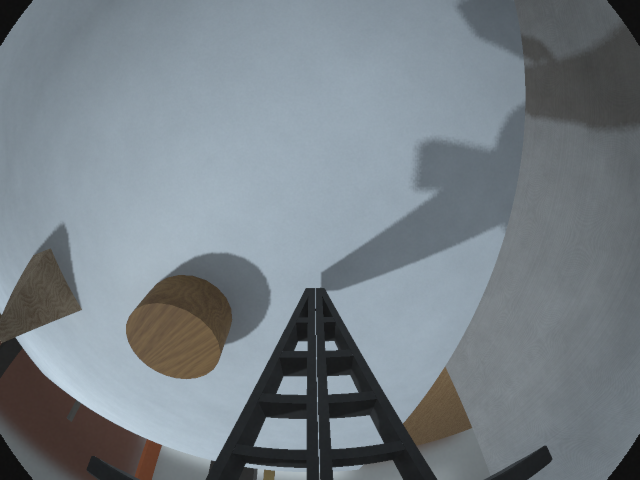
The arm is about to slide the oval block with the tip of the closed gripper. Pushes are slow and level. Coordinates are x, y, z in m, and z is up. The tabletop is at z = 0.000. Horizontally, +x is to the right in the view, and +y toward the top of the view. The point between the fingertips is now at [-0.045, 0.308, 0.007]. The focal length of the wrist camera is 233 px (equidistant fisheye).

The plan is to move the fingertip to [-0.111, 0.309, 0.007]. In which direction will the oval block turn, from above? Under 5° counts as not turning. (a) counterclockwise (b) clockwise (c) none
a

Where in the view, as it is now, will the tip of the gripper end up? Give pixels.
[181, 291]

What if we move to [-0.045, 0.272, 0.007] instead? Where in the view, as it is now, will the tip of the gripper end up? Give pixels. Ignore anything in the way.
[316, 347]

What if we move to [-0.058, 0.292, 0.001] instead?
[289, 315]

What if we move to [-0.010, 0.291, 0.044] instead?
[407, 382]

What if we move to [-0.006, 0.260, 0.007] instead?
[383, 356]

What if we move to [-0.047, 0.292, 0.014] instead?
[311, 334]
